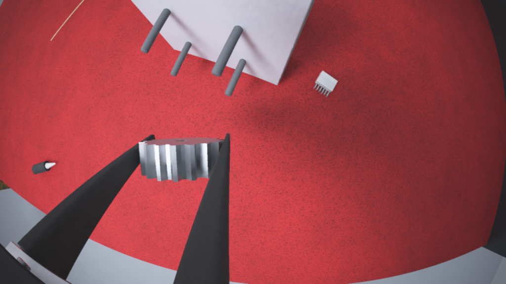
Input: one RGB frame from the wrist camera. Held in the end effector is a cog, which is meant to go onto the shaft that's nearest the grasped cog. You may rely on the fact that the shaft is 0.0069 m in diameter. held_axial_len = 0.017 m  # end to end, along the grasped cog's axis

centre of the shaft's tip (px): [215, 75]
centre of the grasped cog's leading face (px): [181, 140]
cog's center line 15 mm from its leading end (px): [182, 165]
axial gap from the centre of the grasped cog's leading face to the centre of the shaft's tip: 46 mm
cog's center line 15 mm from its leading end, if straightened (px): [173, 163]
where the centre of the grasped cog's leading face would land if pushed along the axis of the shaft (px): [211, 69]
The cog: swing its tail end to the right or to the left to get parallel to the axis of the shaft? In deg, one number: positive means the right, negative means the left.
-23
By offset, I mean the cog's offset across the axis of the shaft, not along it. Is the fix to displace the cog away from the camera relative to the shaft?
Yes
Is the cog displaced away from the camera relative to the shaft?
No
